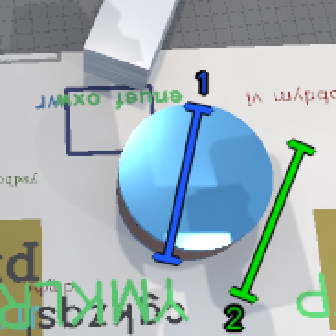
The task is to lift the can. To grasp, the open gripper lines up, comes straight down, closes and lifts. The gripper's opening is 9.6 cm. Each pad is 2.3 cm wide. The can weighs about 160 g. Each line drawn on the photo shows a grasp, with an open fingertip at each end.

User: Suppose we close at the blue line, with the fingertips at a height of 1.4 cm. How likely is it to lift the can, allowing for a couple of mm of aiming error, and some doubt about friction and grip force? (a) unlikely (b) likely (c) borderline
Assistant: b
